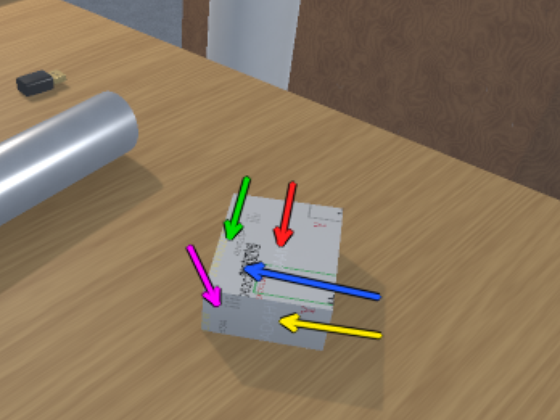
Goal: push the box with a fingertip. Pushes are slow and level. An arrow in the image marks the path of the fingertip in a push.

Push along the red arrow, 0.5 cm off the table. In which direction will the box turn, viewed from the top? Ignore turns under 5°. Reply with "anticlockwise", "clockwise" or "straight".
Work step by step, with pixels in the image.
The push goes from [292, 184] to [280, 243].
In the image, it goes mostly down.
The center of mass is at [275, 266]. Projected to the push's height, it's at [273, 278].
The push's line passes through the center of mass.
Pushing down, through the center of mass, slides it with almost no turn.
Answer: straight
